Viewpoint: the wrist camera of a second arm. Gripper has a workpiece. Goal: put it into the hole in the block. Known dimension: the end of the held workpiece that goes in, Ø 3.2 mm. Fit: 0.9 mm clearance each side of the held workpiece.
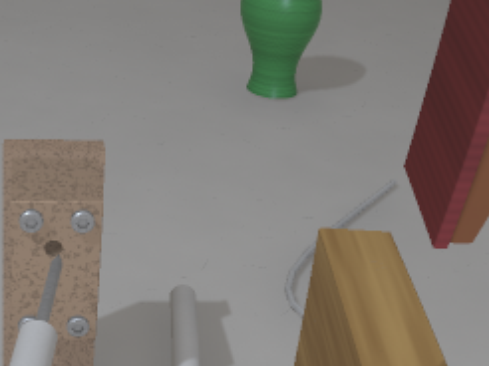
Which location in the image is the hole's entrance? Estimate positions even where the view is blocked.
(53, 248)
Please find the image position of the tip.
(59, 255)
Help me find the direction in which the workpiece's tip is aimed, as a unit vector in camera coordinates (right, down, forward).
[0.13, -0.45, 0.89]
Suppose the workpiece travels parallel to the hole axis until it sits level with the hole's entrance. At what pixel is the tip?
(58, 248)
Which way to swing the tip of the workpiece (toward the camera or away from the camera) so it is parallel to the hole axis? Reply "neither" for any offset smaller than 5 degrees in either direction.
neither
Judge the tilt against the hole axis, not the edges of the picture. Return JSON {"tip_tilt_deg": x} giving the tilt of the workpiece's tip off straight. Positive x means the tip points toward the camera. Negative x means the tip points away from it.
{"tip_tilt_deg": -2}
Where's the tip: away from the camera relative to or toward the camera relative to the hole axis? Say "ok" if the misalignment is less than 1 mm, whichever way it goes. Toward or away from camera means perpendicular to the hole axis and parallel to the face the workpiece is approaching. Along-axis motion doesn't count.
ok
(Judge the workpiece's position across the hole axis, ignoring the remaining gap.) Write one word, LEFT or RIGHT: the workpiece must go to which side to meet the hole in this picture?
LEFT
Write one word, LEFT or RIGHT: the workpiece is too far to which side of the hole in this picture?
RIGHT
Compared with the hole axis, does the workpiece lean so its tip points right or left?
right
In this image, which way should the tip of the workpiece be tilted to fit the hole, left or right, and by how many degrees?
Left, 9 degrees
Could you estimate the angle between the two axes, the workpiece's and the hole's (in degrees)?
9 degrees
